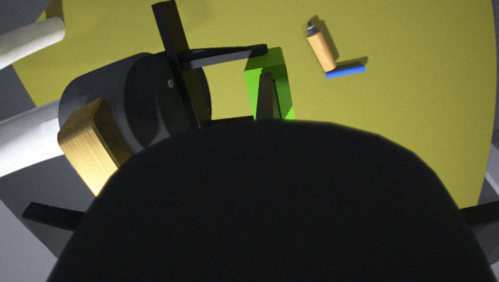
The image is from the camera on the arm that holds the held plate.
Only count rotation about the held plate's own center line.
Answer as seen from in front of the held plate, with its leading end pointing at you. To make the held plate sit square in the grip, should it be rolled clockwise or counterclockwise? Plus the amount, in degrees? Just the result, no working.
Counterclockwise, 8.9°
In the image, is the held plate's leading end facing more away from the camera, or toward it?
Away
